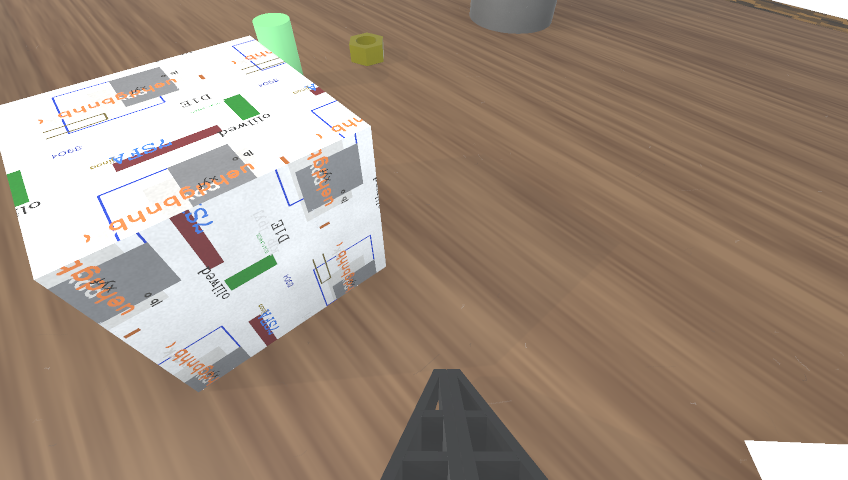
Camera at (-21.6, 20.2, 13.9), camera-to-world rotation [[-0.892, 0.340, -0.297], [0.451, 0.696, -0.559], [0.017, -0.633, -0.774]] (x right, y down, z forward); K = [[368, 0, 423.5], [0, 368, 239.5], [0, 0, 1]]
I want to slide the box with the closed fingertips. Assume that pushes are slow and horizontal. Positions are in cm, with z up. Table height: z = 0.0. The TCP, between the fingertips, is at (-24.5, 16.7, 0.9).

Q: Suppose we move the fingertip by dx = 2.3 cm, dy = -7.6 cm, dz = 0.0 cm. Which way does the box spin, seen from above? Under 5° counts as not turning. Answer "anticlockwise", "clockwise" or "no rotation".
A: anticlockwise

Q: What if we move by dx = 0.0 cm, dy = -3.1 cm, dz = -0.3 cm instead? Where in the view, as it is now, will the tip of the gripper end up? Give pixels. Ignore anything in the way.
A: (408, 311)
